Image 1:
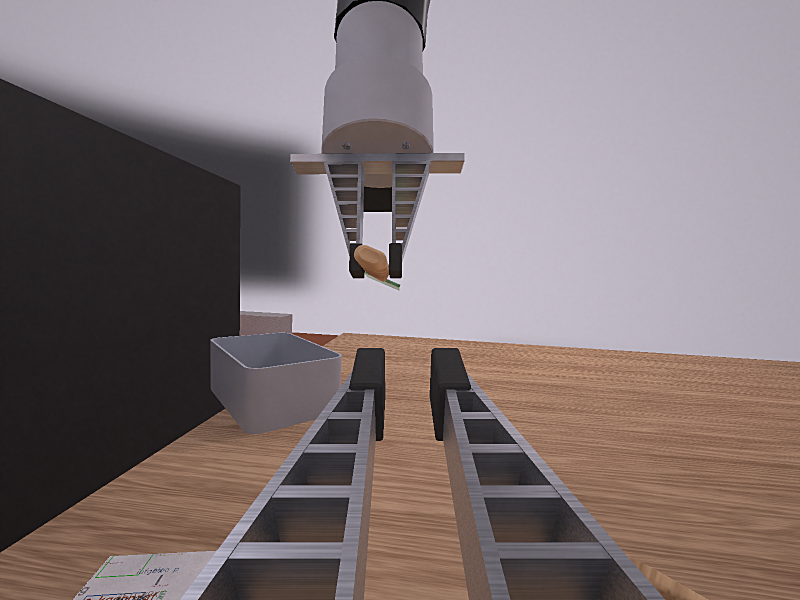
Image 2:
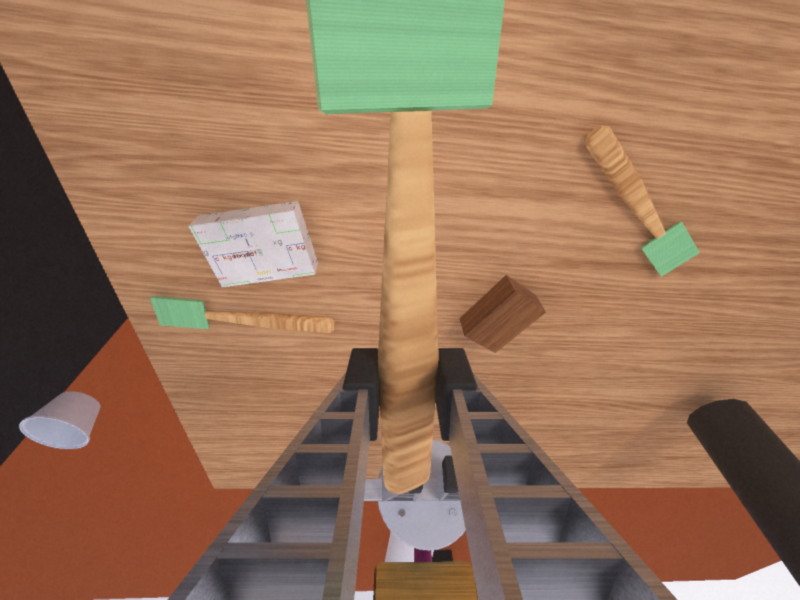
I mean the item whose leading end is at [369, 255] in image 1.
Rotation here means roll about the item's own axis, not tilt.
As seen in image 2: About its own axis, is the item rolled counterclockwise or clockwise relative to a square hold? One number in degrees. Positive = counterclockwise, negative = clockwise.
23

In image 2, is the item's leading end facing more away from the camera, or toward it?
away
